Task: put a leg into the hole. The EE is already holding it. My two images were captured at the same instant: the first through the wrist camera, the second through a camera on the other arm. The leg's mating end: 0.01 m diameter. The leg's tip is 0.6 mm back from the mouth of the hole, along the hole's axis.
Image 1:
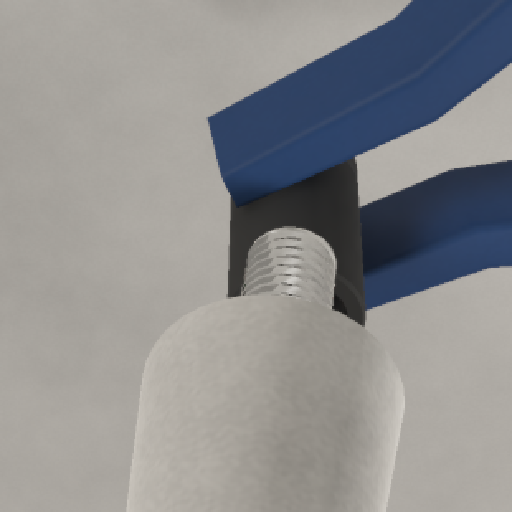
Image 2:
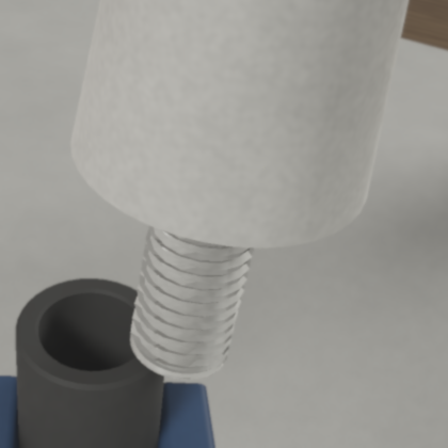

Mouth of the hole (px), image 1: [296, 320]
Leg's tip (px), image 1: [292, 262]
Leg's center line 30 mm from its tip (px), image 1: [263, 451]
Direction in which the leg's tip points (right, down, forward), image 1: [0.17, -0.69, 0.71]
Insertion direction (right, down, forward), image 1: [0.07, -0.73, 0.68]
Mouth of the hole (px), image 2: [91, 328]
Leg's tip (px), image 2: [177, 346]
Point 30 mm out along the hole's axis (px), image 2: [99, 77]
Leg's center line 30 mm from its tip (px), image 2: [233, 80]
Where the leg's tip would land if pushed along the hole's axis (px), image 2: [177, 351]
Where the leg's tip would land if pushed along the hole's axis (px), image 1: [291, 258]

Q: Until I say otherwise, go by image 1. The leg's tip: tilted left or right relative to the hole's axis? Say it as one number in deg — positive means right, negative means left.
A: 5

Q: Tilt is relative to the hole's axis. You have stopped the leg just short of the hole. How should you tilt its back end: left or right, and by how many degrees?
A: Right, 5°

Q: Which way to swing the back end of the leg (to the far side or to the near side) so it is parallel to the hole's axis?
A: Far side

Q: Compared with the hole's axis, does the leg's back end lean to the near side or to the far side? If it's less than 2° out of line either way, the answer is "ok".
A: Near side

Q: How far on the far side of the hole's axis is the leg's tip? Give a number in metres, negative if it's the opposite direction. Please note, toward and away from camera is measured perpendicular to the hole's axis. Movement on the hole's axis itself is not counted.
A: -0.0091

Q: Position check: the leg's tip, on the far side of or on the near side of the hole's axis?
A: Near side

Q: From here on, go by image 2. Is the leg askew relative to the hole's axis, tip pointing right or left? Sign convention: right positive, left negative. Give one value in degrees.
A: -5

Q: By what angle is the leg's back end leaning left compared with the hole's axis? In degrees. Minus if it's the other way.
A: -5

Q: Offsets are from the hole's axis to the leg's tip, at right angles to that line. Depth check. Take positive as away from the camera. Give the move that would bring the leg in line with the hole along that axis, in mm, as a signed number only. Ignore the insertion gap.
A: +2.2

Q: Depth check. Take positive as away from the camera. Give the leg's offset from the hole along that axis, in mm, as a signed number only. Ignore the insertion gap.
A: -2.2
